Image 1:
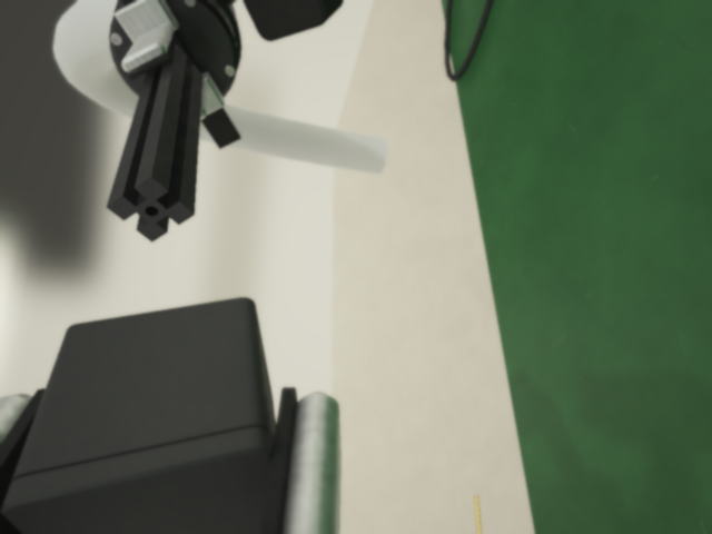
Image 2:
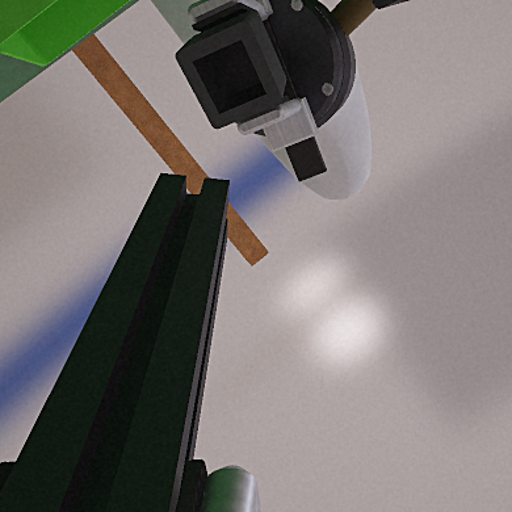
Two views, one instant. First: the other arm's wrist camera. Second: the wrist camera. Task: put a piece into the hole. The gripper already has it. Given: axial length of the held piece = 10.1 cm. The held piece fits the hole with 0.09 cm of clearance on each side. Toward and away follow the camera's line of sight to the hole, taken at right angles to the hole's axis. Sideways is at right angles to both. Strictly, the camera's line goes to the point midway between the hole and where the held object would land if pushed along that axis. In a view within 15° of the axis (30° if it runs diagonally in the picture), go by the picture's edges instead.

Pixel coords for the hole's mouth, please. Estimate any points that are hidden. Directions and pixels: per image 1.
(182, 369)

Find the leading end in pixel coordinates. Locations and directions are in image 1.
(151, 211)

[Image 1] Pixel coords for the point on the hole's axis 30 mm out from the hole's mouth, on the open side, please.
(190, 257)

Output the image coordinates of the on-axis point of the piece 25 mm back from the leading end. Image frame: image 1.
(160, 162)

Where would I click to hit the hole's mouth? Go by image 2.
(229, 78)

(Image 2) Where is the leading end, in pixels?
(195, 207)

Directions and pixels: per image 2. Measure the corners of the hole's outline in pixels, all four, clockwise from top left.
(192, 61), (241, 39), (266, 94), (219, 114)

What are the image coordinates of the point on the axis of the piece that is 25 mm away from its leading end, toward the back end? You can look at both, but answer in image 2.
(180, 258)

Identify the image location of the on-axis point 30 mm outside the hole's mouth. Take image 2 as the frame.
(213, 107)

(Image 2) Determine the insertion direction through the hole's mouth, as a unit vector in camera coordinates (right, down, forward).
[-0.02, -0.60, 0.80]

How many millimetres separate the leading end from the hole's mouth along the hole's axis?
62 mm

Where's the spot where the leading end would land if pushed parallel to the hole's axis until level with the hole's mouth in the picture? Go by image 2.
(232, 122)

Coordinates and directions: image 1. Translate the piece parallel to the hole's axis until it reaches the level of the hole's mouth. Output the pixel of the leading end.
(109, 408)

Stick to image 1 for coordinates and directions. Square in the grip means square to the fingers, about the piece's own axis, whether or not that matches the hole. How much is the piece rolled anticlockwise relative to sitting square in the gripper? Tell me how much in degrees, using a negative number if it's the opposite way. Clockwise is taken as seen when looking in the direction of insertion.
-8

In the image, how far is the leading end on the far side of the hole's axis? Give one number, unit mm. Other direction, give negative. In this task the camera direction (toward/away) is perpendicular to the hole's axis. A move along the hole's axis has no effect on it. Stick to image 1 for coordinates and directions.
+9

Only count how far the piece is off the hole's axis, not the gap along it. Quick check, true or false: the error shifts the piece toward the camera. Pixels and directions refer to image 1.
False

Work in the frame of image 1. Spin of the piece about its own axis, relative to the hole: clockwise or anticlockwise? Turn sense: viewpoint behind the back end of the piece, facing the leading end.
Clockwise

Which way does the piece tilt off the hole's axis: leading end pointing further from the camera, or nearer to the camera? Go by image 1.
Further

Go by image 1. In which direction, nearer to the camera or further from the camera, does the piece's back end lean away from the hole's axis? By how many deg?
6° nearer

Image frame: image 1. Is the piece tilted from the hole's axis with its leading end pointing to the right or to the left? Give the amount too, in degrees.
1° right

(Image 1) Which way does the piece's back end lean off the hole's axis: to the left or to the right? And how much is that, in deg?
1° left

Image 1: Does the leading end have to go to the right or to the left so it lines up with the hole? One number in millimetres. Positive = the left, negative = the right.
-10

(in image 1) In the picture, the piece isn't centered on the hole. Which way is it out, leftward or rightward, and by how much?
Leftward, 10 mm
